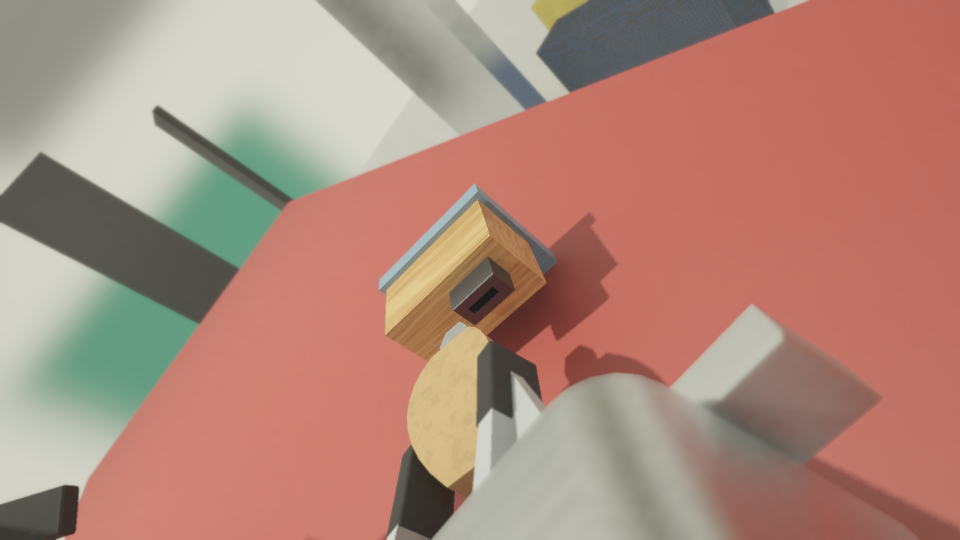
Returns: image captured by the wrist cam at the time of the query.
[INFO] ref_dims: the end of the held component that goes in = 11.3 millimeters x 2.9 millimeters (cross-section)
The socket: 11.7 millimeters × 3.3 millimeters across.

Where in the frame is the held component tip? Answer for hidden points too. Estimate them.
(454, 328)
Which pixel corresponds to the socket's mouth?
(483, 300)
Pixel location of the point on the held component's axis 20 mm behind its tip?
(462, 370)
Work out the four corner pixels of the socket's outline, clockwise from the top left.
(468, 309), (492, 286), (499, 291), (474, 313)
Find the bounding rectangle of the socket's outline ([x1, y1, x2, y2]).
[468, 286, 499, 313]
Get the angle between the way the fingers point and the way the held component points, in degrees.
11 degrees
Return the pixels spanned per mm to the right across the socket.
3.0
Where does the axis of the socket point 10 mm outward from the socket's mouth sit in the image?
(488, 318)
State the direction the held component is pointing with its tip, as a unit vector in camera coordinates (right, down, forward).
[-0.16, -0.49, 0.86]
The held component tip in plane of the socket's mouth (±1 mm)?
no
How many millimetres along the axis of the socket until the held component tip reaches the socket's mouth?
8.7 mm
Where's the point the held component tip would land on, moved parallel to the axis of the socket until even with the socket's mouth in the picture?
(451, 312)
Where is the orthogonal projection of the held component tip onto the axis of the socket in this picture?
(487, 316)
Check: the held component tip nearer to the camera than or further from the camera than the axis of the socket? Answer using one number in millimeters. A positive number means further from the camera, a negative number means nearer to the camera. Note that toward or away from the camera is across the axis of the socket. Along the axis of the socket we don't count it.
2.1
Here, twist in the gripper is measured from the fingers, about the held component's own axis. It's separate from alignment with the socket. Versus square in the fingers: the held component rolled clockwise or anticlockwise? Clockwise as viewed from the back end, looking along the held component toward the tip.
clockwise
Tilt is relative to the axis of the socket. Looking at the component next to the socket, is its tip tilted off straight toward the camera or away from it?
Its tip is tilted off away from the camera.
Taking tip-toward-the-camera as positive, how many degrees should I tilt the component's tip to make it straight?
2 degrees
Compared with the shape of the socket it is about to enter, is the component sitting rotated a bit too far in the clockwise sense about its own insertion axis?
Yes
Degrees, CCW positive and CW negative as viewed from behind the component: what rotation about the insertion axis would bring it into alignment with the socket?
3°
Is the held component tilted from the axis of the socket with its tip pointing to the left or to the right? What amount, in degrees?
left, 2 degrees
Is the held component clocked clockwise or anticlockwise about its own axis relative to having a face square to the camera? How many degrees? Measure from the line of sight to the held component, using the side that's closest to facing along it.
anticlockwise, 35 degrees
